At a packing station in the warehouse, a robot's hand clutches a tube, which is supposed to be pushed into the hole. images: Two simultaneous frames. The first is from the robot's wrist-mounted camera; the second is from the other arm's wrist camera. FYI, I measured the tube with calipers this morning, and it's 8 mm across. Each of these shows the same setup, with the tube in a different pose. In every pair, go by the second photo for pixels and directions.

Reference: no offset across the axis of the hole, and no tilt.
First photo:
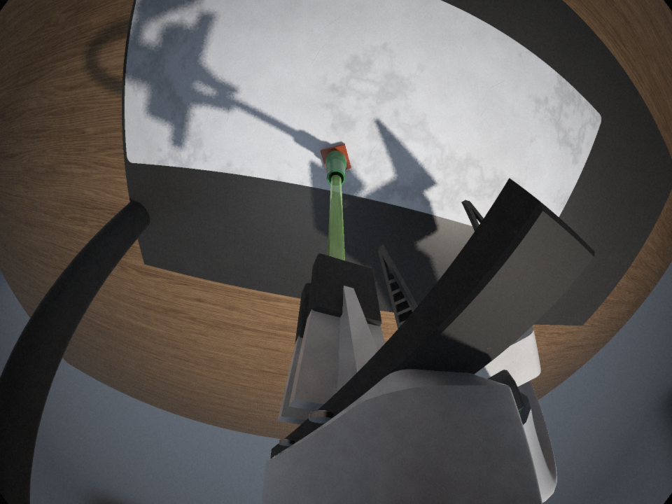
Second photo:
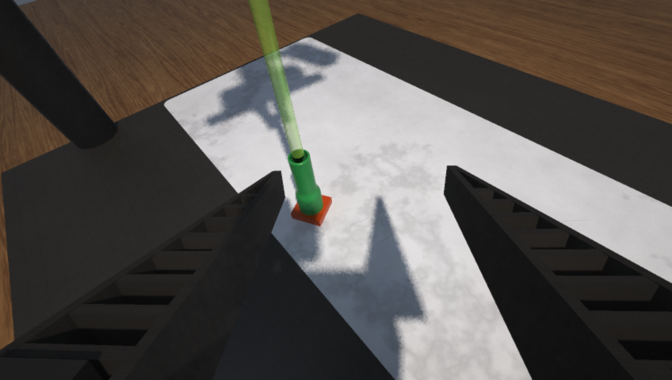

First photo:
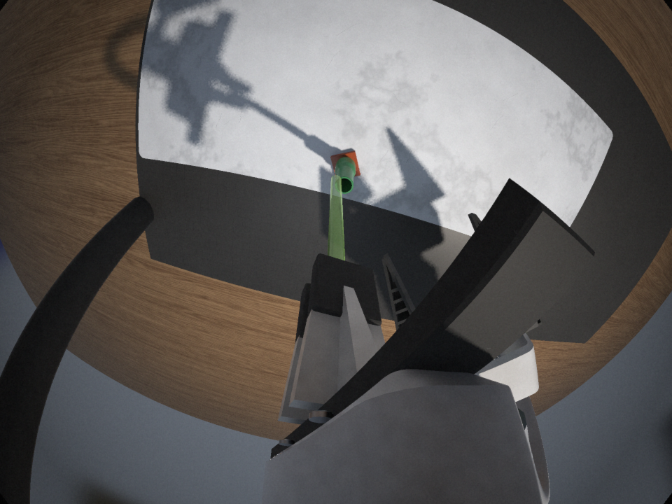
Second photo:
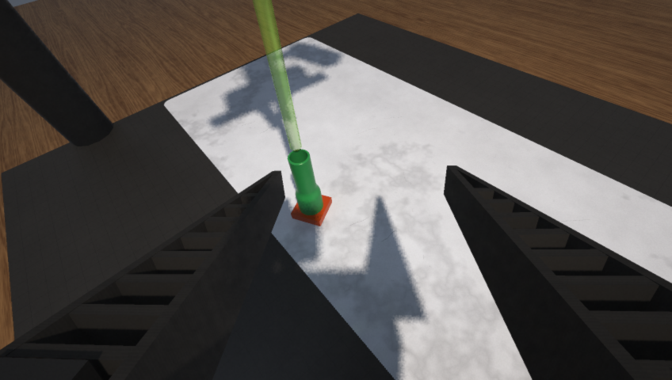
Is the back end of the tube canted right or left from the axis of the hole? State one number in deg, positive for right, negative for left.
1
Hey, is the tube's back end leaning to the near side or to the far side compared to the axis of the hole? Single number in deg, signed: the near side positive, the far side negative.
3
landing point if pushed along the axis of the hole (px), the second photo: [296, 148]
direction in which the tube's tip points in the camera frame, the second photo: [0.05, 0.59, 0.81]
